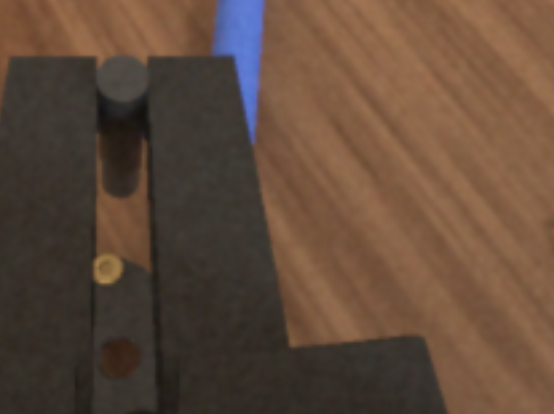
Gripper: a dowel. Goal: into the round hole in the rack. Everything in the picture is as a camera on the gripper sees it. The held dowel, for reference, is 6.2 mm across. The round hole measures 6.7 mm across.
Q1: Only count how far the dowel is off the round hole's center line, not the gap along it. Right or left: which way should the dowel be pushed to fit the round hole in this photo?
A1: It should be pushed to the left.
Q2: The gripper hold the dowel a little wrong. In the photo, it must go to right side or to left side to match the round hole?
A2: Left side
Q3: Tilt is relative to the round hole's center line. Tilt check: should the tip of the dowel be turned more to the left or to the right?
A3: right
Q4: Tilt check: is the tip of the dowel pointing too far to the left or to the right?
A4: left
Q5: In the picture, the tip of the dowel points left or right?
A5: left
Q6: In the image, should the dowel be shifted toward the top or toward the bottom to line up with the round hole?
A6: Toward the bottom
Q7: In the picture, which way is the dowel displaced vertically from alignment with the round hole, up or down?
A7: Up
